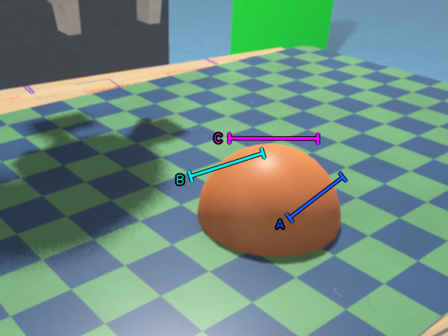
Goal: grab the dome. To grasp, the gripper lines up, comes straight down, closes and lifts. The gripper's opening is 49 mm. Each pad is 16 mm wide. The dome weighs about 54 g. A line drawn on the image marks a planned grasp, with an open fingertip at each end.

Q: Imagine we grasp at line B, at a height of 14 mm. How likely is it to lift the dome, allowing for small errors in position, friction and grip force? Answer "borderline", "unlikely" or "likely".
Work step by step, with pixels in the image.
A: Open fingertips: [190, 176] and [262, 153]
Way in: clear.
The fingers overlap it by 10 mm from their tips.
They meet a corner or a slope.
That's too steep for friction to hold.
Answer: unlikely
